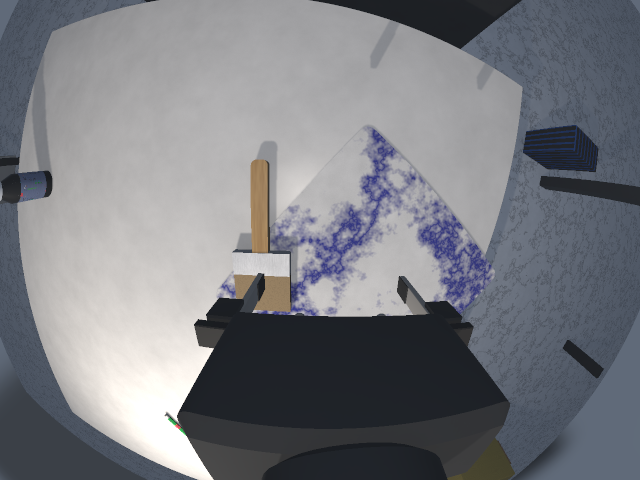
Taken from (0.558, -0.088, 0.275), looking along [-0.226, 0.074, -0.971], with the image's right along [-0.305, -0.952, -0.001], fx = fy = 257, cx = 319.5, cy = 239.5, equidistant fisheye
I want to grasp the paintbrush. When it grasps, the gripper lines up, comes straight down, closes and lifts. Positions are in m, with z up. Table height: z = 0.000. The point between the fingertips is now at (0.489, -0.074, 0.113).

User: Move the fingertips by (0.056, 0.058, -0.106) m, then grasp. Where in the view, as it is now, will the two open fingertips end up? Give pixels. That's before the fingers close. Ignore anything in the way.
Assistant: (219, 211) and (303, 212)

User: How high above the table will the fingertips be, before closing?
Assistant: 0.007 m

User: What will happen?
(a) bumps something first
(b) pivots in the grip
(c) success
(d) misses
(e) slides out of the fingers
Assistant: c

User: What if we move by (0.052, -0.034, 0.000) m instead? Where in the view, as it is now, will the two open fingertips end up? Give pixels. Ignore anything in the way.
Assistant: (286, 193) and (427, 199)

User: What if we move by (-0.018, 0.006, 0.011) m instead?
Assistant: (263, 313) and (398, 314)
